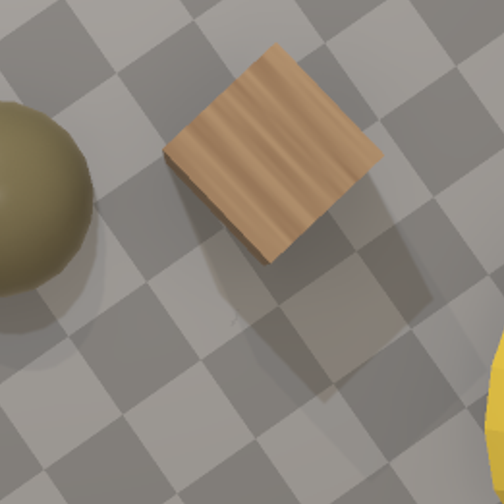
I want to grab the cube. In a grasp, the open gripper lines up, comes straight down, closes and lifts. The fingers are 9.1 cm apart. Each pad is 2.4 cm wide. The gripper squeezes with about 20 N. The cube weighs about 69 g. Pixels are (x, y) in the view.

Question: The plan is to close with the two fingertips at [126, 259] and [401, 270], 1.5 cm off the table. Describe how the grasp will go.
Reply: It slips out as the fingers close.
